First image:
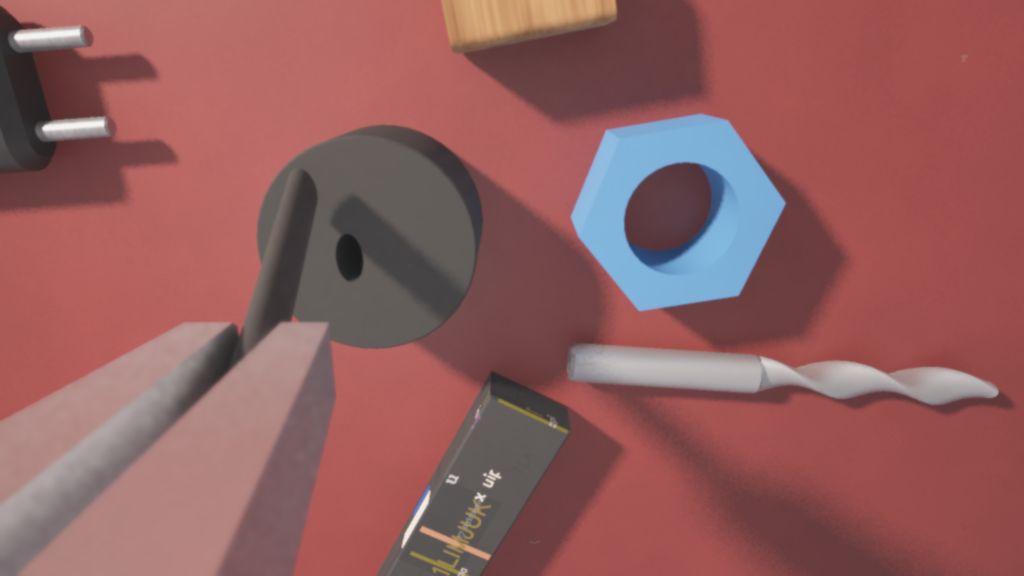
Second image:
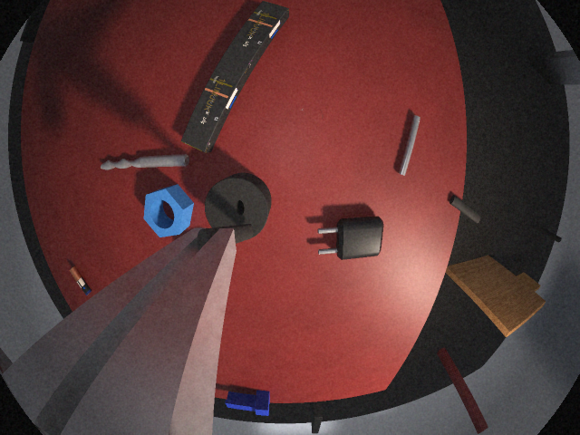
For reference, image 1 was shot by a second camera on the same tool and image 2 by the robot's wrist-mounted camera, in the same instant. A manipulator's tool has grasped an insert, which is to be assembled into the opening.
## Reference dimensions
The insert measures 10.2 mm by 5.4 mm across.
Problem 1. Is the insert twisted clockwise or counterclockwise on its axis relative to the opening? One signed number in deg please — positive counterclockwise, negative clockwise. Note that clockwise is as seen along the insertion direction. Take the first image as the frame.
-1
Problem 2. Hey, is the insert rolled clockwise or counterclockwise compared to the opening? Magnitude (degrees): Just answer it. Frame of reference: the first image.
Clockwise, 1°
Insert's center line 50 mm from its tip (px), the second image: (214, 239)
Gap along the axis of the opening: 5 mm
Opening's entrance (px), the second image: (240, 207)
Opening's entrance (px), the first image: (349, 258)
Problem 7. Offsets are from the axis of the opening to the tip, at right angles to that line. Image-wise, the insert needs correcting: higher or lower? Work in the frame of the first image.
Lower
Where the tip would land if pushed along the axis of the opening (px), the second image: (250, 228)
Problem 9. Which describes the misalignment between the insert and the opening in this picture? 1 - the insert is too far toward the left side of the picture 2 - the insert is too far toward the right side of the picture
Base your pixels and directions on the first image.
1
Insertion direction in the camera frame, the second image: [0.00, -0.33, 0.94]
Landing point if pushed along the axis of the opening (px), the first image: (310, 187)
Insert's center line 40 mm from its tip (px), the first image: (267, 325)
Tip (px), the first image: (302, 192)
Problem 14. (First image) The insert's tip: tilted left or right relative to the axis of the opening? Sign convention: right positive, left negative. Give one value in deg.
-7
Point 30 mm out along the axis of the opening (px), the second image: (227, 223)
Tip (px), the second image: (249, 231)
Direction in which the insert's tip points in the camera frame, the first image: [-0.13, -0.60, 0.79]
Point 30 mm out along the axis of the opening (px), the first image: (306, 308)
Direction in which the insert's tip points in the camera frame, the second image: [0.13, -0.01, 0.99]
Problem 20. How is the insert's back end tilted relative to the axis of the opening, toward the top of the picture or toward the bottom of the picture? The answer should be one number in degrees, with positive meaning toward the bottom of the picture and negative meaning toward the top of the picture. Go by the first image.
19
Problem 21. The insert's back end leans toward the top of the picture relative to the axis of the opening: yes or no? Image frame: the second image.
Yes
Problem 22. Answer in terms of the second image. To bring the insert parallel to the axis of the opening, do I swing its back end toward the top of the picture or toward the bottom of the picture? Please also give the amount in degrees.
Down, 19°
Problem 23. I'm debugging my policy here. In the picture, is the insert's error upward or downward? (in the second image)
Downward
